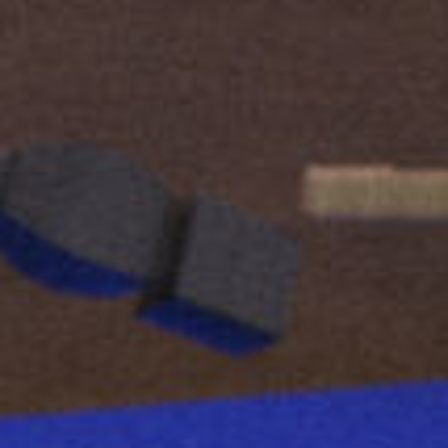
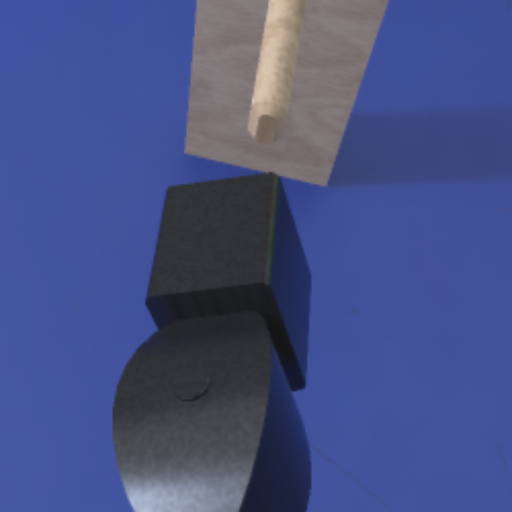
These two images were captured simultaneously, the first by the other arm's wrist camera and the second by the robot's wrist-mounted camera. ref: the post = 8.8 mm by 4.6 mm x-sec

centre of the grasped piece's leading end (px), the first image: (271, 298)
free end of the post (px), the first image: (306, 193)
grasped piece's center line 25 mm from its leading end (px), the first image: (148, 247)
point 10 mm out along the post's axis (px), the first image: (252, 192)
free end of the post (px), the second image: (265, 130)
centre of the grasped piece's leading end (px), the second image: (242, 235)
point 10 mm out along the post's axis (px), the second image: (254, 199)
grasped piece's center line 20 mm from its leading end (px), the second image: (230, 337)
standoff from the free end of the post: 5 mm
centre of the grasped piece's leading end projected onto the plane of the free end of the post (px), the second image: (247, 202)
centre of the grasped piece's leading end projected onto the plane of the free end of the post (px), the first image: (299, 298)
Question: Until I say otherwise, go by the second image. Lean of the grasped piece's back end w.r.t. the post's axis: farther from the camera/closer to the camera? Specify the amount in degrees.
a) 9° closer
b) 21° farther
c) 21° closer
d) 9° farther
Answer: c
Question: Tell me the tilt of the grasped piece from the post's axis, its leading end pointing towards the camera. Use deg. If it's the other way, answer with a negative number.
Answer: -21
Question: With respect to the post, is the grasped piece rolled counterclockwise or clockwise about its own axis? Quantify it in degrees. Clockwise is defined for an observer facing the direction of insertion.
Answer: 24° counterclockwise
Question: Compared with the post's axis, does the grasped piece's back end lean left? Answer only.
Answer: no
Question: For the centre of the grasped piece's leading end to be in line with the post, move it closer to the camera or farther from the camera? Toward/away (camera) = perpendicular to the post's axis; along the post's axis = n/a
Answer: closer
